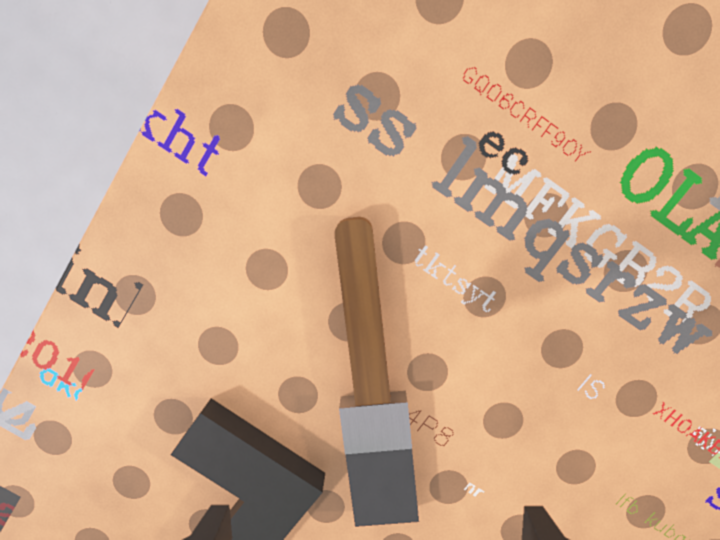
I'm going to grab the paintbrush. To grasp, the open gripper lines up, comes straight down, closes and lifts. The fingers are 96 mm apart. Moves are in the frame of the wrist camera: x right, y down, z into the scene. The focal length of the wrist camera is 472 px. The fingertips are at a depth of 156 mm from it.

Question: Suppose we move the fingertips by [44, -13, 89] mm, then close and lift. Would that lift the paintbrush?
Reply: No.
